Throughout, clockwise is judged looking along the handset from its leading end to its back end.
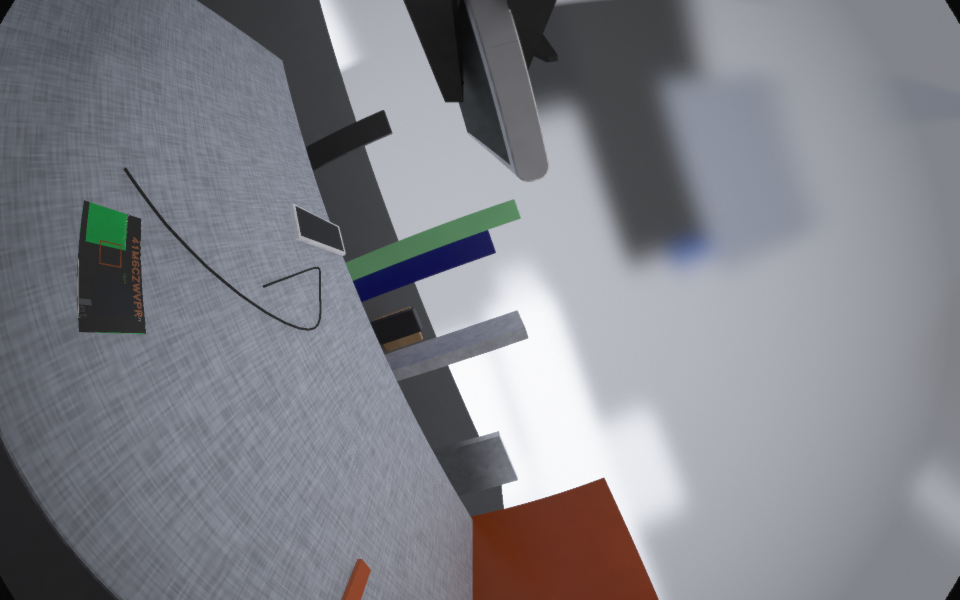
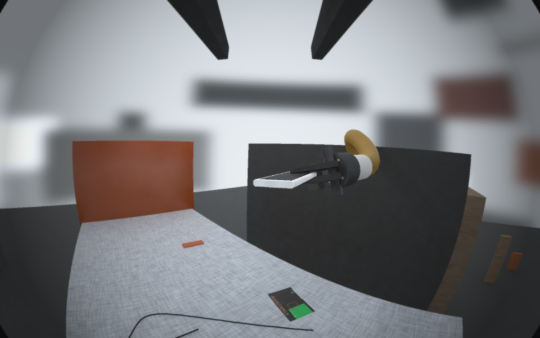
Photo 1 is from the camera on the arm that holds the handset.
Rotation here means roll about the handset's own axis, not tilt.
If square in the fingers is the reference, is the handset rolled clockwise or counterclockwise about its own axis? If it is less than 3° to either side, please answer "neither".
clockwise
